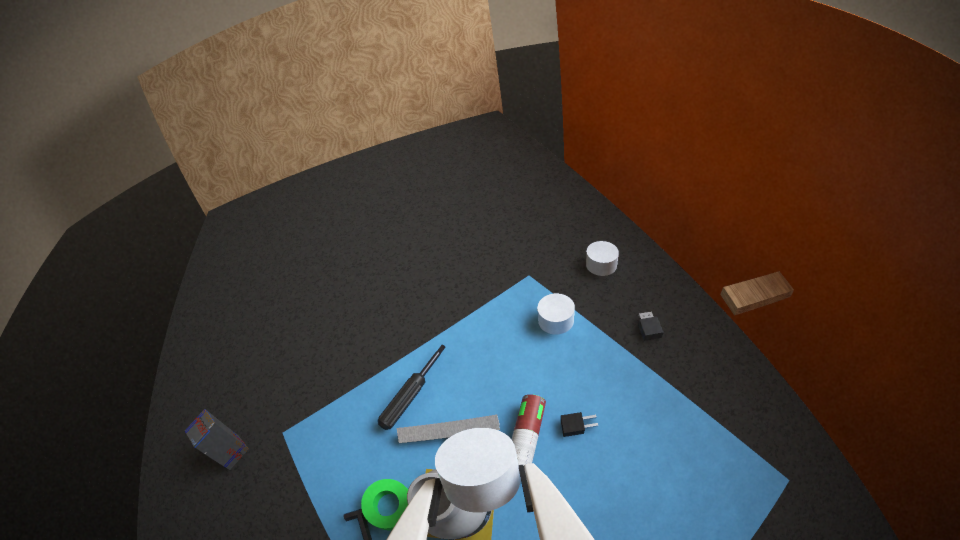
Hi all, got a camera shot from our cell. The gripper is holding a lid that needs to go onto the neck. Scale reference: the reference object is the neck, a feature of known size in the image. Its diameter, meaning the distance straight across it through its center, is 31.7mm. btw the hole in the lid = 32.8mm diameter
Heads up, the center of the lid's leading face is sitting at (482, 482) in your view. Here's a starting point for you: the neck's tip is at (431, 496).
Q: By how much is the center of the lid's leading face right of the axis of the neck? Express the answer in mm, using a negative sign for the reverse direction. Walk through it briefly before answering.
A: Leading end at (482, 482), neck at (431, 496)
Gap along the axis ≈ 48.3 mm
Pushed straight on, it lands at (494, 492)
Its miss has a component of 63.0 px right
Scale that way ≈ 1.63 px/mm
Offset = 63.0 / 1.63 = 38.7 mm
Answer: 38.7
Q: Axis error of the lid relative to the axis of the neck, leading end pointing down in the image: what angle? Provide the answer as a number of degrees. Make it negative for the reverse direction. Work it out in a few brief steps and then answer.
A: Leading end at (482, 482)
20 mm back along its center line: (475, 456)
If it were straight, that would be at (475, 477)
The difference has a component of 22.6 px up in the image
At about 2.13 px/mm, that's 22.6 / 2.13 = 10.6 mm
Its tail end leans asin(10.6 / 20) = 32° that way, so its leading end points down in the image
Answer: 32
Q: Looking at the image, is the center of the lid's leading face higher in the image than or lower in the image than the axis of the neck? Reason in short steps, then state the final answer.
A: Leading end at (482, 482), neck at (431, 496)
Gap along the axis ≈ 48.3 mm
Pushed straight on, it lands at (494, 492)
Its miss has a component of 5.0 px up in the image
Scale that way ≈ 1.57 px/mm
Offset = 5.0 / 1.57 = 3.2 mm
Answer: higher
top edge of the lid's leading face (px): (485, 455)
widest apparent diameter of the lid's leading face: 76 px
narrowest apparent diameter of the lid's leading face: 55 px
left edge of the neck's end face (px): (407, 495)
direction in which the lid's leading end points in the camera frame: [0.17, 0.93, 0.33]
